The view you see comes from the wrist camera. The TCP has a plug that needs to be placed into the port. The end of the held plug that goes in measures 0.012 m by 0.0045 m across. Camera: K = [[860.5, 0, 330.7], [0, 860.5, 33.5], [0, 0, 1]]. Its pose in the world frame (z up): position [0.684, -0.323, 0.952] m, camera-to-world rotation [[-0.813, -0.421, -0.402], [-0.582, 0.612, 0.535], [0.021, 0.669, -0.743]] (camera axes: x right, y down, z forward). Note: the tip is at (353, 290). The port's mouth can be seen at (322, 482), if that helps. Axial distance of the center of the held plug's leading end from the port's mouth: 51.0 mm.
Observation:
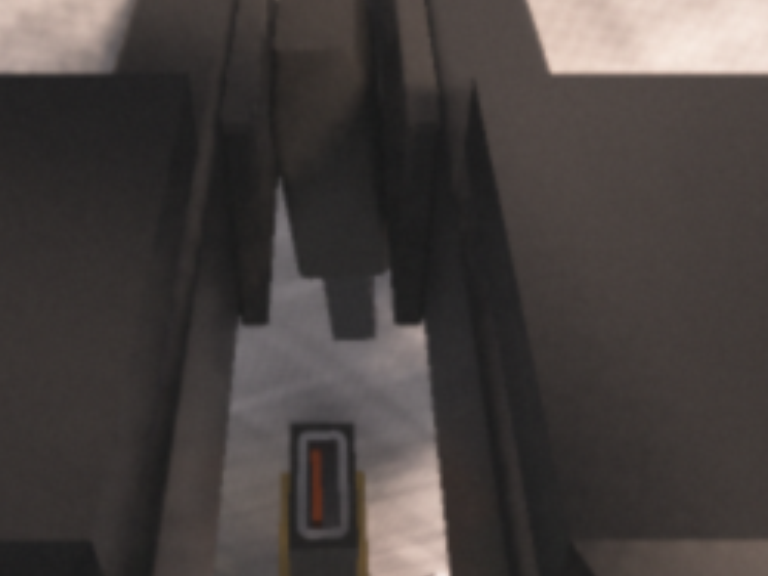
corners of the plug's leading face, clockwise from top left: (333, 245), (372, 243), (377, 340), (332, 342)
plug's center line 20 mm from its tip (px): (336, 165)
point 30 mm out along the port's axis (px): (321, 386)
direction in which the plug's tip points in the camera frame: [0.10, 0.77, 0.63]
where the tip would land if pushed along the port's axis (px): (347, 479)

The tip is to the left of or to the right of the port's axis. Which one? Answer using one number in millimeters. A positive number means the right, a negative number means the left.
4

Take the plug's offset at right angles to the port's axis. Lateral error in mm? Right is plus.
4 mm

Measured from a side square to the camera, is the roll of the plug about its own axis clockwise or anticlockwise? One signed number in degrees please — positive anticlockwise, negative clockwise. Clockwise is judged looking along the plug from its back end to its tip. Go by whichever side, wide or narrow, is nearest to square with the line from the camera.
-6

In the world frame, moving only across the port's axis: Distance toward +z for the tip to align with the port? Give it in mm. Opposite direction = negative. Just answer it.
0

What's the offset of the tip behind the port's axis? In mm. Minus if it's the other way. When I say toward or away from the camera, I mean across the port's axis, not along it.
1

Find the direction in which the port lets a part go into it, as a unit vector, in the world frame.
[-0.58, 0.81, 0.00]

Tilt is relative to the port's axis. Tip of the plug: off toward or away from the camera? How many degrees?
Toward, 2°

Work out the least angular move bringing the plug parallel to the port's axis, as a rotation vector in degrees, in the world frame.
[-2, -2, -6]

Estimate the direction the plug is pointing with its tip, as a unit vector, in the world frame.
[-0.66, 0.75, 0.05]

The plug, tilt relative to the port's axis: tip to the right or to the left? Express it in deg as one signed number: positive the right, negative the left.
6

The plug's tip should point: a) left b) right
a

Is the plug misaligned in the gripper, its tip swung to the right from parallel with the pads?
yes

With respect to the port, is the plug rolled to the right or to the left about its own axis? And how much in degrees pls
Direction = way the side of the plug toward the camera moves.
1° left
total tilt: 6°
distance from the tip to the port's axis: 4 mm
